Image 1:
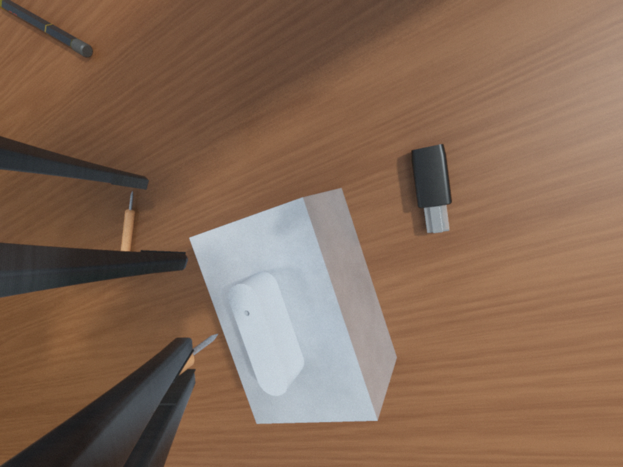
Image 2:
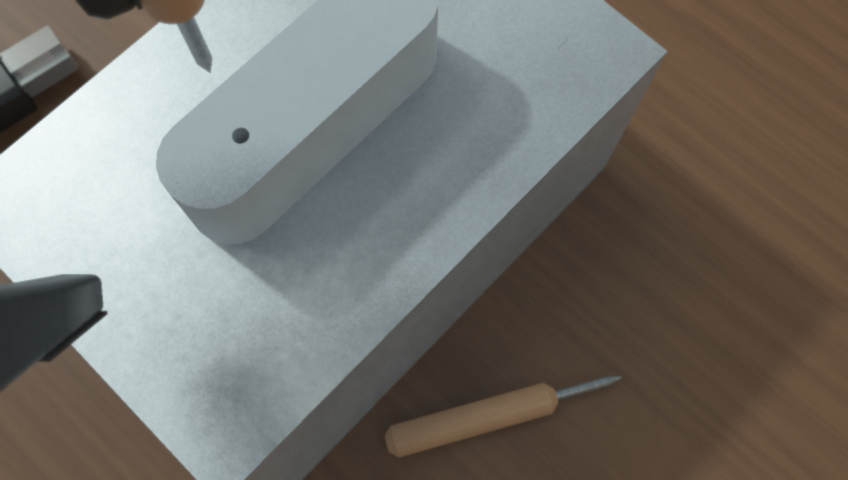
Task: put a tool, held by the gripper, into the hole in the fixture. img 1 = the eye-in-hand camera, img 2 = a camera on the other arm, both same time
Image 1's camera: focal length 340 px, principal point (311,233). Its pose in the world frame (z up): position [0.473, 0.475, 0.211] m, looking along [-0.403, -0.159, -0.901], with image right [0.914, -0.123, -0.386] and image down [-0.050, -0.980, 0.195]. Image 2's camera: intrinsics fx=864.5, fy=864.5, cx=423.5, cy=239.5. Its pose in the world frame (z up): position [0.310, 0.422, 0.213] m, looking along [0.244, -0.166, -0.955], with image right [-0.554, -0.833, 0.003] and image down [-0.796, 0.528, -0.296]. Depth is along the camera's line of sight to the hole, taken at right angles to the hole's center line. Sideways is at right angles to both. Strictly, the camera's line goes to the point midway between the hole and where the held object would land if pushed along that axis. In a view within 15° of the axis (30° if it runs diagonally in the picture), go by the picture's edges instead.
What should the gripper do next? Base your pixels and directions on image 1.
It's lined up and straight, so push it straight in.
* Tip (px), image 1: (217,334)
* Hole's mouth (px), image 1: (246,313)
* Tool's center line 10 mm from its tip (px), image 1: (201,345)
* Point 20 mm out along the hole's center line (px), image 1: (221,331)
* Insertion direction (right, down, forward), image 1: [0.39, -0.20, 0.90]
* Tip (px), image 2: (209,71)
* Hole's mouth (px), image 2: (240,135)
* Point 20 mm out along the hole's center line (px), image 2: (212,78)
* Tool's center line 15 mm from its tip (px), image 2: (182,13)
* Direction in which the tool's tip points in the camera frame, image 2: [-0.01, 0.30, 0.95]
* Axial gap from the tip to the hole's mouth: 22.2 mm
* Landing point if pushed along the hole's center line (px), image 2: (241,136)
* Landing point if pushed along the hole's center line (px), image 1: (246,313)
